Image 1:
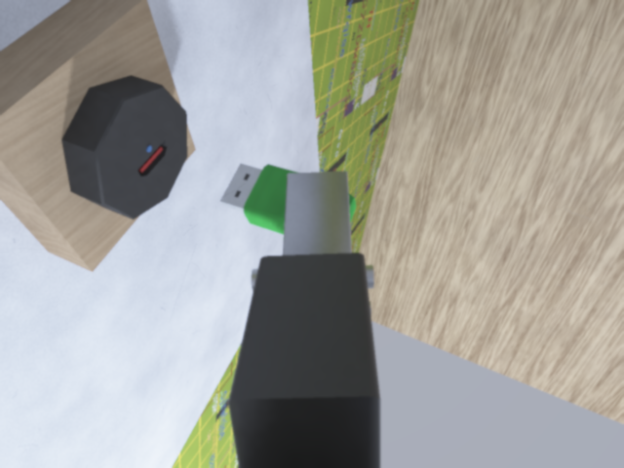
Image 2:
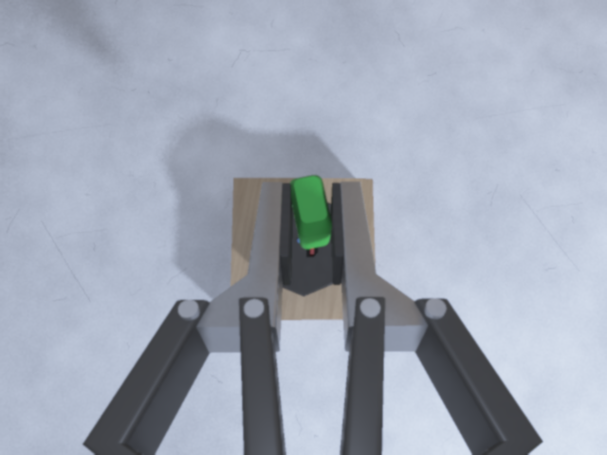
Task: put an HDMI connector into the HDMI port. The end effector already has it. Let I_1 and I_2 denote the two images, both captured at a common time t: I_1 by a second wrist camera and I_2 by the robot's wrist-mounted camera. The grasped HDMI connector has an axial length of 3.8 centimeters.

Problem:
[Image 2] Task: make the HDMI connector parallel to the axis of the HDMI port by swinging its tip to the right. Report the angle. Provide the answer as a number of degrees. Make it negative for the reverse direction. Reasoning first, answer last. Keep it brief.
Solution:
Tip at [310, 227]
30 mm back along its center line: [310, 206]
If it were straight, that would be at [314, 209]
The difference has a component of 4.3 px to the left
At about 3.38 px/mm, that's 4.3 / 3.38 = 1.3 mm
Its rear end leans asin(1.3 / 30) = 2° that way, so its tip points to the right
=> -2
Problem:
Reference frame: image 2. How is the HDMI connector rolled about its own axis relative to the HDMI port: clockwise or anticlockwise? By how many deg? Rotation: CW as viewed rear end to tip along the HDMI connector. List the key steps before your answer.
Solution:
Across its tip, its midline runs from [304, 229] to [316, 226]
Matched to the HDMI port, that would run from [304, 227] to [317, 227]
So it's rolled about 11° anticlockwise
=> Anticlockwise, 11 degrees
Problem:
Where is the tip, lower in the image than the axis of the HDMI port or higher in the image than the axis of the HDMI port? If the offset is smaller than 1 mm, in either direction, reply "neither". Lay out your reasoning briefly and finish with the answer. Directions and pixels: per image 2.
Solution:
Tip at [310, 227], HDMI port at [312, 240]
Gap along the axis ≈ 30.0 mm
Pushed straight in, it lands at [308, 240]
Its miss has a component of 0.2 px toward the bottom of the picture
Scale that way ≈ 2.33 px/mm
Offset = 0.2 / 2.33 = 0.1 mm
=> neither
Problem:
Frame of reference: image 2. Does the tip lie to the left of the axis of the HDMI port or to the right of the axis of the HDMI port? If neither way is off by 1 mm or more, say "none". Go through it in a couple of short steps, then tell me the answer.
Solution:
Tip at [310, 227], HDMI port at [312, 240]
Gap along the axis ≈ 30.0 mm
Pushed straight in, it lands at [308, 240]
Its miss has a component of 4.1 px to the left
Scale that way ≈ 2.36 px/mm
Offset = 4.1 / 2.36 = 1.7 mm
=> Left
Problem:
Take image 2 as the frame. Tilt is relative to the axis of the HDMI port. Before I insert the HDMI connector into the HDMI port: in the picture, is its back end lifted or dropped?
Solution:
Lifted
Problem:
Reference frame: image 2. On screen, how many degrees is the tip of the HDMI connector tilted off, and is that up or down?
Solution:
2°, down
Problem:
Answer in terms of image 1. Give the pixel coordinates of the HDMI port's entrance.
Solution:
[153, 160]
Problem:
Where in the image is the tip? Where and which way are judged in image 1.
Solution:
[232, 185]
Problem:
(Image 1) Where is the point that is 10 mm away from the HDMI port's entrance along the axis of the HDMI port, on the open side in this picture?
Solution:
[179, 169]
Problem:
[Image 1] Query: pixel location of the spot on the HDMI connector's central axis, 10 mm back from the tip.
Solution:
[261, 194]
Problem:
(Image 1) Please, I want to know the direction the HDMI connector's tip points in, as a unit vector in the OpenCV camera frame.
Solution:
[-0.92, -0.29, 0.27]
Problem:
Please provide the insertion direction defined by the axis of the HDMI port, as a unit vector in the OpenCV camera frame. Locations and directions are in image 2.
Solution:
[-0.04, 0.18, 0.98]
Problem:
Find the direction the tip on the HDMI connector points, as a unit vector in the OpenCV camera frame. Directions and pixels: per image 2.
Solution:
[0.00, 0.21, 0.98]
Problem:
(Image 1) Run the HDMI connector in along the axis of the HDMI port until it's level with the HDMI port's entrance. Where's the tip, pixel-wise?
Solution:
[151, 156]
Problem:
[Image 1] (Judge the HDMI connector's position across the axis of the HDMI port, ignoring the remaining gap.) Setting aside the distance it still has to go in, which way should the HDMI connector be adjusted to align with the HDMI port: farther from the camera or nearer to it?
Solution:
Farther
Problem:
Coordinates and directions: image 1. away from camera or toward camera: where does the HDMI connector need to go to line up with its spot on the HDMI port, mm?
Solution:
away from camera, 1.5 mm
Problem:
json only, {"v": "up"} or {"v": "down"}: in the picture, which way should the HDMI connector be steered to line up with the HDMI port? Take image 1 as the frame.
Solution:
{"v": "down"}
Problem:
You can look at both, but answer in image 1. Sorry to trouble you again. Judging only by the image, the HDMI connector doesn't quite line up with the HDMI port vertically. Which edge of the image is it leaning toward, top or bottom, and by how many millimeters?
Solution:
Top, 0.9 mm
